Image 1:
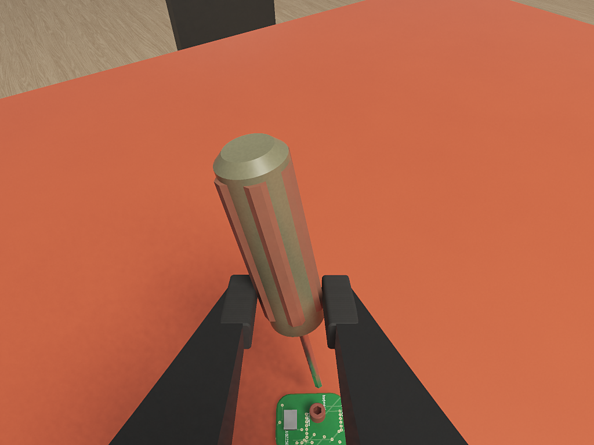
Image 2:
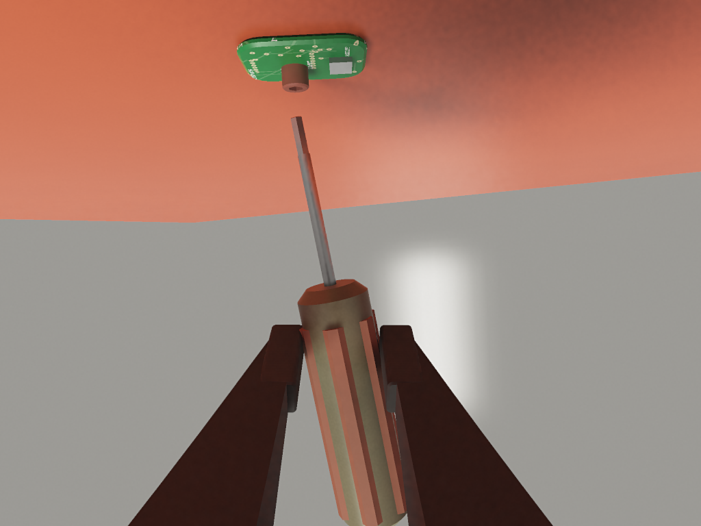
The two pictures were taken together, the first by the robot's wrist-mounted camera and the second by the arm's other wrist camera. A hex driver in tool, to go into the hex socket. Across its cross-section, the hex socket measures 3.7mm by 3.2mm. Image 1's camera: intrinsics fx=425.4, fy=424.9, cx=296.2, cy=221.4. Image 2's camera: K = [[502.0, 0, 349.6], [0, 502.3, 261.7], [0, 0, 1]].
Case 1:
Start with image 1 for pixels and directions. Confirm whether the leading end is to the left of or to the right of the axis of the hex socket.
right
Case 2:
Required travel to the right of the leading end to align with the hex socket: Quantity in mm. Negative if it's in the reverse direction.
-0.8
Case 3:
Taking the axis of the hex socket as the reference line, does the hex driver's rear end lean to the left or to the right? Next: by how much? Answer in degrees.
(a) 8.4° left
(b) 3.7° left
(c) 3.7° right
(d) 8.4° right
a
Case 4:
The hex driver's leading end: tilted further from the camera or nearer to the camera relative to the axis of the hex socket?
nearer
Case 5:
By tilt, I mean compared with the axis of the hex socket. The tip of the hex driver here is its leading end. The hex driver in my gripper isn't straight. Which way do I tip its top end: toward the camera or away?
Toward the camera.
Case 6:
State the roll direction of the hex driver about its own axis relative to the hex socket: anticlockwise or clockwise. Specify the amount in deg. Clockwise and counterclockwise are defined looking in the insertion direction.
Hard to tell from this view: somewhere between 12.0° clockwise and 16.0° anticlockwise. A closer look or another angle would help.
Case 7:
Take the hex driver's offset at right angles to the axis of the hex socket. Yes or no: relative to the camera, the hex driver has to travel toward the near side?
Yes
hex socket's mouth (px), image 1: [317, 410]
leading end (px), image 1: [318, 384]
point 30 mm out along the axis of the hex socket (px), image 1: [316, 377]
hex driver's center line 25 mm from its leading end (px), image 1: [308, 351]
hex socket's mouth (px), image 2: [295, 88]
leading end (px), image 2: [296, 117]
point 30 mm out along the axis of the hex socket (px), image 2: [302, 208]
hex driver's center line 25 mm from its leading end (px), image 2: [314, 209]
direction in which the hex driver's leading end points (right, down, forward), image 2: [-0.19, -0.97, -0.11]
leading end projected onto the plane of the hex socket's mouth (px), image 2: [295, 99]
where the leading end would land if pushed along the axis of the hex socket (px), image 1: [318, 389]
